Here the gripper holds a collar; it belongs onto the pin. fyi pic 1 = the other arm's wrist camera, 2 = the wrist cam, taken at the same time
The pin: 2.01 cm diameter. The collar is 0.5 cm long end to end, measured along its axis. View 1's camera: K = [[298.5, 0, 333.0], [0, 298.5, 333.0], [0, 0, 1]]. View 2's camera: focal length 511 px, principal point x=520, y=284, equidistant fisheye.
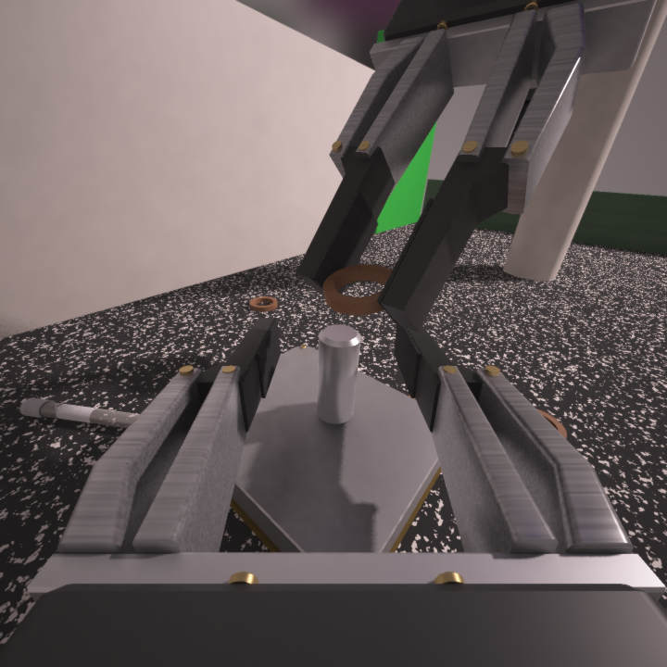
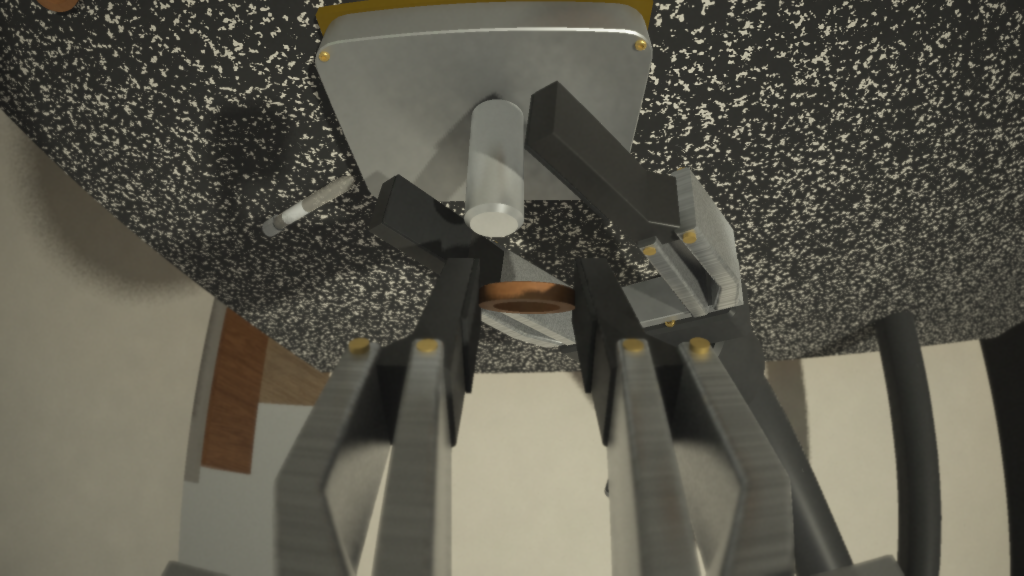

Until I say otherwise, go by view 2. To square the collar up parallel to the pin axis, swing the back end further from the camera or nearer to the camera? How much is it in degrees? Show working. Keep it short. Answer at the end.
If it were straight, the collar would be seen about 65° from end-on
It's seen about 79° from end-on
Its back end leans 79 - 65 = 14° further from the camera, so its leading end points nearer to the camera
=> 14° nearer
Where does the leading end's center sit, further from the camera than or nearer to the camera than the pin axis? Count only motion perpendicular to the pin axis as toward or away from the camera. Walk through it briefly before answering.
View 2: leading end at x=527, y=290, pin at x=493, y=225
View 1: leading end at x=361, y=293, pin at x=340, y=332
Let g be the gap along the axis, d the offset away from view 2's camera, and s the offset to the right in view 2
s ≈ 11.0 mm
In view 2 it looks 20.3 mm out along the axis: 0.85 g + 0.53 d - 0.02 s = 20.3
In view 1 it looks 16.3 mm out along the axis: 0.87 g - 0.38 d - 0.31 s = 16.3
Solving: g = 23.3 mm, d = 1.4 mm
=> Further
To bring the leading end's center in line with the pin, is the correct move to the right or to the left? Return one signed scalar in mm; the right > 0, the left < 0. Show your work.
Leading end at x=527, y=290, pin at x=493, y=225
Gap along the axis ≈ 23.3 mm
Pushed straight on, it lands at x=526, y=227
Its miss has a component of 32.9 px to the right
Scale that way ≈ 2.99 px/mm
Offset = 32.9 / 2.99 = 11.0 mm
=> -11.0
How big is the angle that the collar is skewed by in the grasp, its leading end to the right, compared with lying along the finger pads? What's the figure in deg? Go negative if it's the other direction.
1
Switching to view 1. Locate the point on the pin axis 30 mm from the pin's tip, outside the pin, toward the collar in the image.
x=344, y=270
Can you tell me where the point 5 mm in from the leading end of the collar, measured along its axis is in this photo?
x=360, y=283
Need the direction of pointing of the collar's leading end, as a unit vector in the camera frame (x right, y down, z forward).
[0.13, 0.77, 0.63]
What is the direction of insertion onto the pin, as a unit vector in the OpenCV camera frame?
[-0.05, 0.87, 0.50]
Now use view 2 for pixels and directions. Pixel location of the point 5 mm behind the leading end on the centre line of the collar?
x=526, y=306
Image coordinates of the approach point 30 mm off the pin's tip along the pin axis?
x=491, y=308
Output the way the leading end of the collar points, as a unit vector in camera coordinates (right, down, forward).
[0.03, -0.98, 0.19]
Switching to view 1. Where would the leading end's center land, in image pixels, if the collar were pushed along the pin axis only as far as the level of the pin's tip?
x=356, y=342
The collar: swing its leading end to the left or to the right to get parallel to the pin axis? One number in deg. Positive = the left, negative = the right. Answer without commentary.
9
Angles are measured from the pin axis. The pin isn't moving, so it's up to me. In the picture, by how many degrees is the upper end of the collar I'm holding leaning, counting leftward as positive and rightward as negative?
9°
